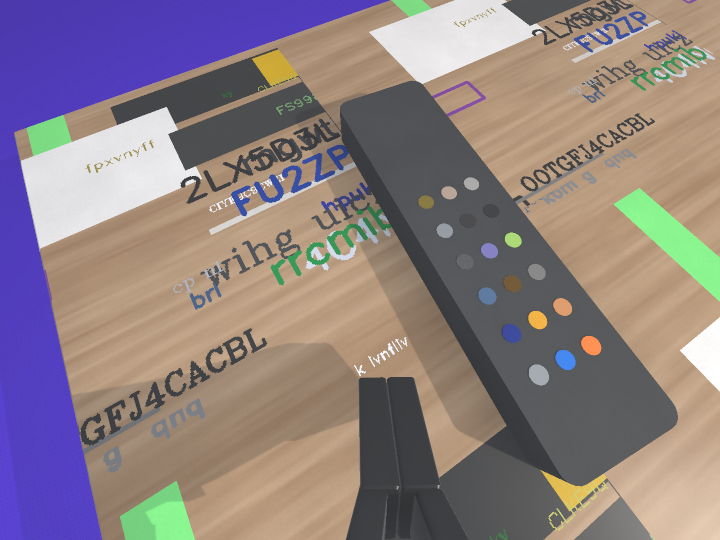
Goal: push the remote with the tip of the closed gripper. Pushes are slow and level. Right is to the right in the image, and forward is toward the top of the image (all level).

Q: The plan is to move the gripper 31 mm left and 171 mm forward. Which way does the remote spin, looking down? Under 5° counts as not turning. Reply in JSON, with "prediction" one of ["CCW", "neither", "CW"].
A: {"prediction": "neither"}

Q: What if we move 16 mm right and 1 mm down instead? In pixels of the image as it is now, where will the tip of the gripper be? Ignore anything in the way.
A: (429, 400)

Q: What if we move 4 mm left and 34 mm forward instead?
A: (372, 308)

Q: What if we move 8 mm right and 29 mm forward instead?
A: (402, 320)
